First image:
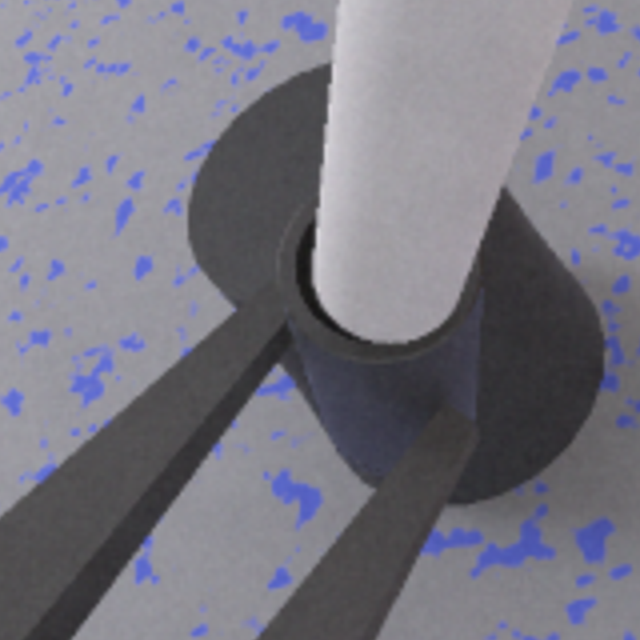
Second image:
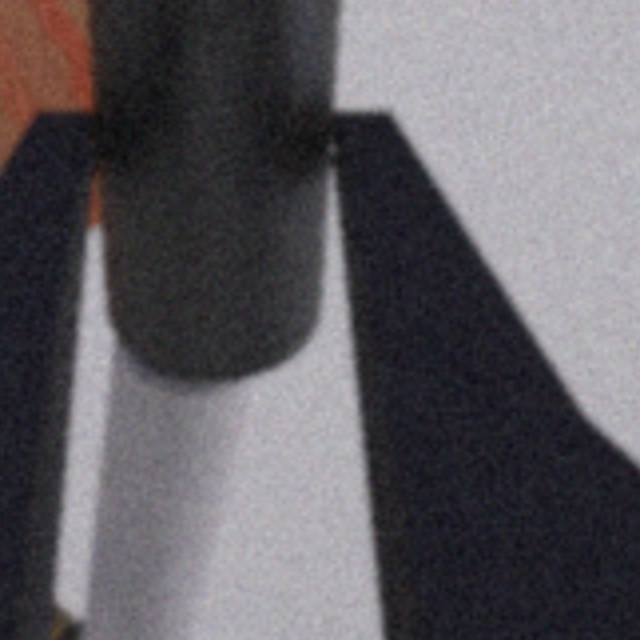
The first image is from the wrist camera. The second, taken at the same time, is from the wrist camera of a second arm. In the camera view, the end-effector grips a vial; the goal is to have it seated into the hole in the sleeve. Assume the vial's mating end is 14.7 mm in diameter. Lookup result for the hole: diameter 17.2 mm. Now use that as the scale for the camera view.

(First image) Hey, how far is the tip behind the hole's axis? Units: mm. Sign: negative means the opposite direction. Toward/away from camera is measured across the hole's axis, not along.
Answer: -2.5

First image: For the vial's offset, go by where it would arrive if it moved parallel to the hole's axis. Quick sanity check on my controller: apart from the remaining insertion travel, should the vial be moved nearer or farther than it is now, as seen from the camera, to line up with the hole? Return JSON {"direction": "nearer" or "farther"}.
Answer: {"direction": "farther"}

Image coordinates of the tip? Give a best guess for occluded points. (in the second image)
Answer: [191, 329]

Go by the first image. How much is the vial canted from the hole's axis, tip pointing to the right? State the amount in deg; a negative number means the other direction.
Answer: -7

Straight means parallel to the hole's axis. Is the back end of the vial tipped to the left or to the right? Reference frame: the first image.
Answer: right

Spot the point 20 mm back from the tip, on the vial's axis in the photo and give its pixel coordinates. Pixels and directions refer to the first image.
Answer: [407, 190]

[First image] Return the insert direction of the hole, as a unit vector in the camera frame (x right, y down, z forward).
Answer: [0.00, 0.48, 0.88]

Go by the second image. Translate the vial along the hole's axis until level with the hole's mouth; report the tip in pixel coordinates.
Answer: [190, 311]

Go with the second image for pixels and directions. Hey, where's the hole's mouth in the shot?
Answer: [213, 302]

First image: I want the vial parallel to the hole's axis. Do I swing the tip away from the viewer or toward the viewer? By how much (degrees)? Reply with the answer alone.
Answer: 2° toward

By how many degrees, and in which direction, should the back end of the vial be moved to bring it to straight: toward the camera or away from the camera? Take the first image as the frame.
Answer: 2°, away from the camera

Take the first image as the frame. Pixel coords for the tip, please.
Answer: [387, 275]

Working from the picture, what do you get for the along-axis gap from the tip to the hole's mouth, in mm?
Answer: 2.6

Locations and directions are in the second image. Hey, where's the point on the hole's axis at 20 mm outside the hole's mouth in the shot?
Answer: [214, 426]

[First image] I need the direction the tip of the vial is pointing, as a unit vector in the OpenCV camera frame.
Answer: [-0.13, 0.47, 0.87]

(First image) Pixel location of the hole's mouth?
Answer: [379, 263]

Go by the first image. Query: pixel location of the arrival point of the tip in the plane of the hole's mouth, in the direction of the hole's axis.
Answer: [388, 285]

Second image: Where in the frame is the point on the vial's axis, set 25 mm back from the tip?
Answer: [168, 462]

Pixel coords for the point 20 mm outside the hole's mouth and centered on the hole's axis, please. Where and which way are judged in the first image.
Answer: [367, 175]

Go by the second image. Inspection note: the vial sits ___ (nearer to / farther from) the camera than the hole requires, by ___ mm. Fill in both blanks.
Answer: Nearer to, 1.2 mm

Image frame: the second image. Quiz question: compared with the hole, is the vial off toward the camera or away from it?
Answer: Toward it
